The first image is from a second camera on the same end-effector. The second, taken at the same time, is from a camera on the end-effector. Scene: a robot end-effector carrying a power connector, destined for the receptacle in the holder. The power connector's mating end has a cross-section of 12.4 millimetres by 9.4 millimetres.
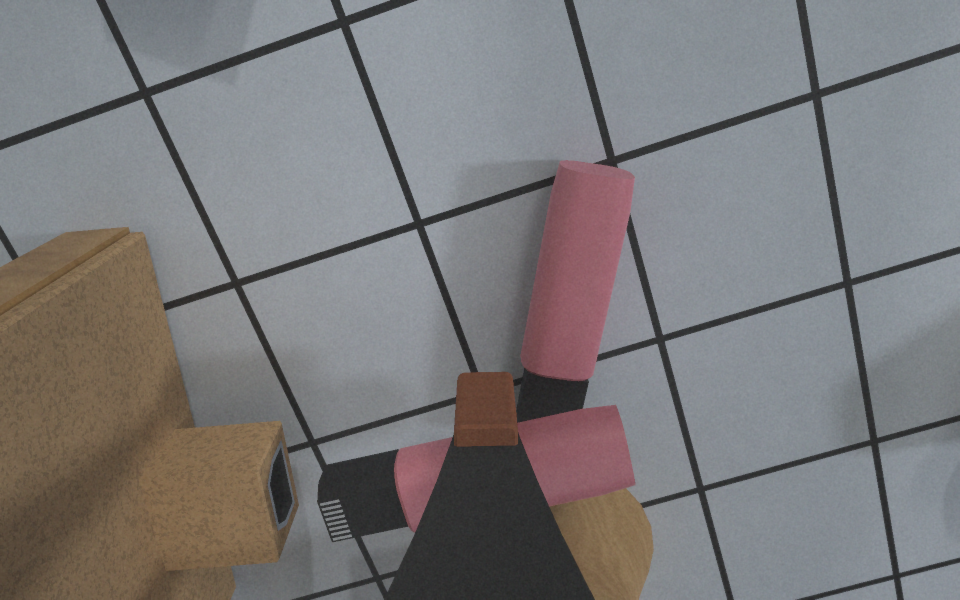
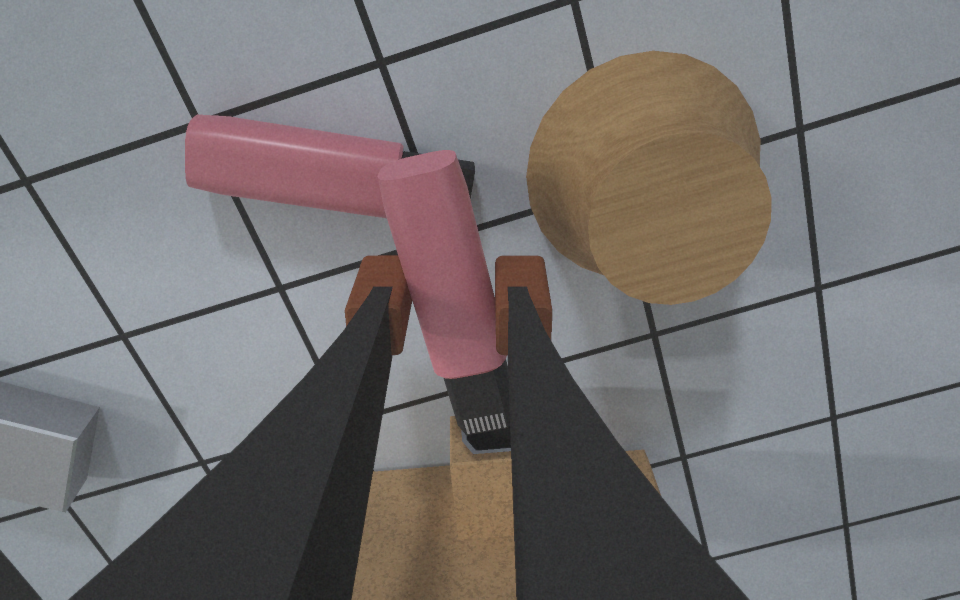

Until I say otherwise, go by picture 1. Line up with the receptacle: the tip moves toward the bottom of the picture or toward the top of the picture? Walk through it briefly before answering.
Tip at (329, 507), receptacle at (280, 489)
Gap along the axis ≈ 11.6 mm
Pushed straight in, it lands at (266, 512)
Its miss has a component of 22.0 px toward the bottom of the picture
Scale that way ≈ 5.43 px/mm
Offset = 22.0 / 5.43 = 4.1 mm
Final answer: up
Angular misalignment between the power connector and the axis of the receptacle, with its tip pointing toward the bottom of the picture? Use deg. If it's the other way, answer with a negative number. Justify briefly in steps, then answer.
Tip at (329, 507)
50 mm back along its center line: (597, 450)
If it were straight, that would be at (601, 485)
The difference has a component of 35.6 px toward the top of the picture
At about 5.7 px/mm, that's 35.6 / 5.7 = 6.2 mm
Its back end leans asin(6.2 / 50) = 7° that way, so its tip points toward the bottom of the picture
Final answer: 7
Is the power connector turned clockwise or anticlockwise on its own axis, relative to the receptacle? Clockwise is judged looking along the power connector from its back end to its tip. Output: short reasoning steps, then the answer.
Across its tip, its midline runs from (318, 478) to (339, 535)
Matched to the receptacle, that would run from (318, 479) to (339, 534)
So it's rolled about 2° clockwise
Final answer: clockwise
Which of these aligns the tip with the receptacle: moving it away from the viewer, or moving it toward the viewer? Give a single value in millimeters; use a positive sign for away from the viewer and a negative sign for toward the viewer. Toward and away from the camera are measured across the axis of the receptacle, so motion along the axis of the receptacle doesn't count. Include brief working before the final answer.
Picture 1: tip at (329, 507), receptacle at (280, 489)
Picture 2: tip at (487, 418), receptacle at (495, 434)
Let g be the gap along the axis, d the offset away from picture 1's camera, and s the offset downward in picture 1
s ≈ 4.0 mm
In picture 1 it looks 8.6 mm out along the axis: 0.96 g + 0.3 d = 8.6
In picture 2 it looks -1.4 mm across the axis (right is positive): 0.57 d + 0.82 s = -1.4
Solving: g = 11.5 mm, d = -8.2 mm
Final answer: 8.2
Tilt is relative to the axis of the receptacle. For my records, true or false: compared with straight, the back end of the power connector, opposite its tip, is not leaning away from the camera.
True
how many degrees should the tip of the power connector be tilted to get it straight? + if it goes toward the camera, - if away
+5°
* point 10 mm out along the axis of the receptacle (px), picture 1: (331, 485)
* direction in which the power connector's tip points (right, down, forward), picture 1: [-0.97, 0.22, 0.08]
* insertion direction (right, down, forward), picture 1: [-1.00, 0.08, 0.02]
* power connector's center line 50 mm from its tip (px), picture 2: (424, 192)
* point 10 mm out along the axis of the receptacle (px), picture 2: (492, 398)
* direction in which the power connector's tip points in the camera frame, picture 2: [0.22, 0.86, 0.46]
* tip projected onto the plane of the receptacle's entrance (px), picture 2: (491, 462)
